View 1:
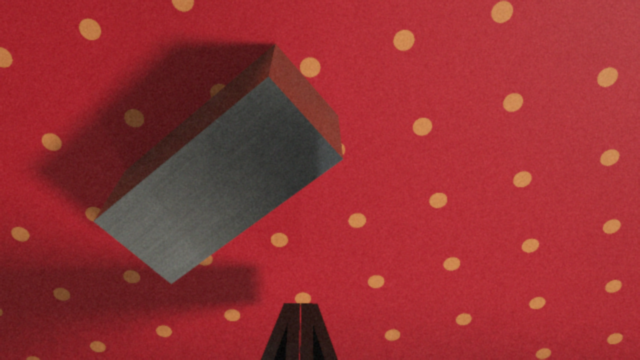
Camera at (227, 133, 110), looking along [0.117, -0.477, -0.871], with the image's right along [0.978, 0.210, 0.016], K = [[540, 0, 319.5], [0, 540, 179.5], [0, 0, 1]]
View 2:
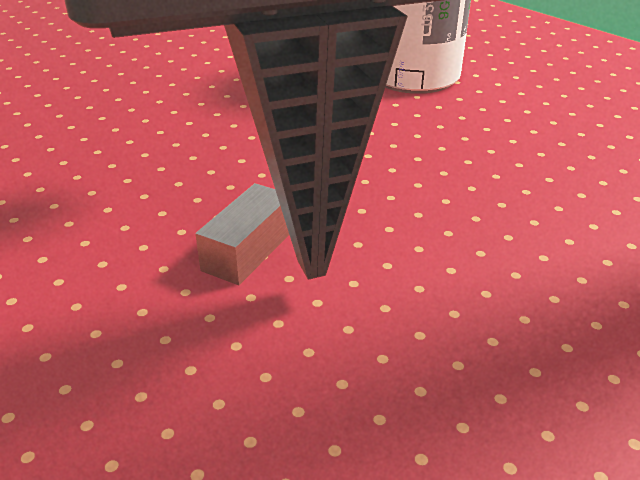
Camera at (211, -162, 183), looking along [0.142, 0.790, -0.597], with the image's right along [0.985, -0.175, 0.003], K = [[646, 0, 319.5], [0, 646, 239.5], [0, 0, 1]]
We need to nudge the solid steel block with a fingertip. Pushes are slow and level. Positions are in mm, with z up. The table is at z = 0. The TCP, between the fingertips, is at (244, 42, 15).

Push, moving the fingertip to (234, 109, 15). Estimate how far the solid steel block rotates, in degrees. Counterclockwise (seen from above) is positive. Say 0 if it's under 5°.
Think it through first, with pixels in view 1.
The push goes from (300, 323) to (320, 39).
In view 1, it goes mostly up.
The center of mass is at (222, 165). Projected to the push's height, it's at (219, 175).
The push's line passes right of the center of mass.
Pushing up, right of the center of mass, turns it counterclockwise.
Answer: 29

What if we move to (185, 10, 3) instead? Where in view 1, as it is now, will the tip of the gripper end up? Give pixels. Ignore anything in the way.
(68, 346)

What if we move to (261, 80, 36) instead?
(441, 266)
